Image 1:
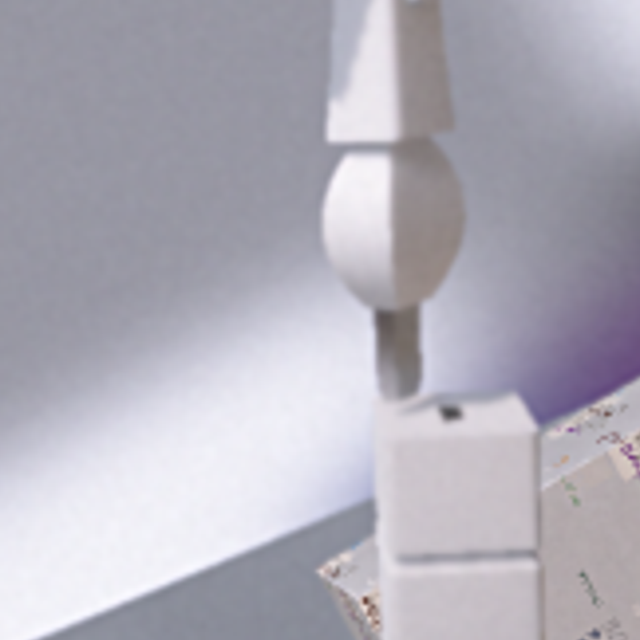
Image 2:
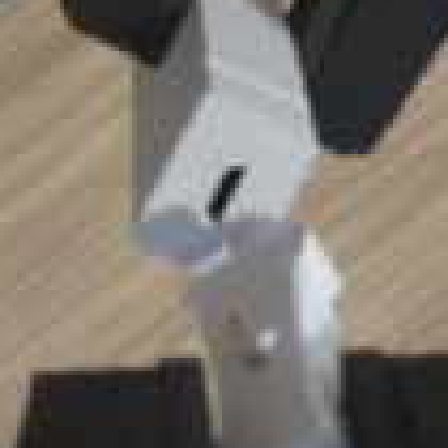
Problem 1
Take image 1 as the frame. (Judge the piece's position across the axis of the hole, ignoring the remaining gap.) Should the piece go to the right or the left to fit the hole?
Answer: It should go to the right.

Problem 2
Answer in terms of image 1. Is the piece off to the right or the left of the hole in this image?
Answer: The left

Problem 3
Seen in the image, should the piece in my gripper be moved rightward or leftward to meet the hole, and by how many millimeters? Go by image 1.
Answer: Rightward, 3 mm

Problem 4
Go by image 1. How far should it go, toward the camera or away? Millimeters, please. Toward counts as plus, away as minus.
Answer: +1 mm

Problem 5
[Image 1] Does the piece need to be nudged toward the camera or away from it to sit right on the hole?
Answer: Toward it

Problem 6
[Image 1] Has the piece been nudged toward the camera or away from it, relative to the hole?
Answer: Away from it
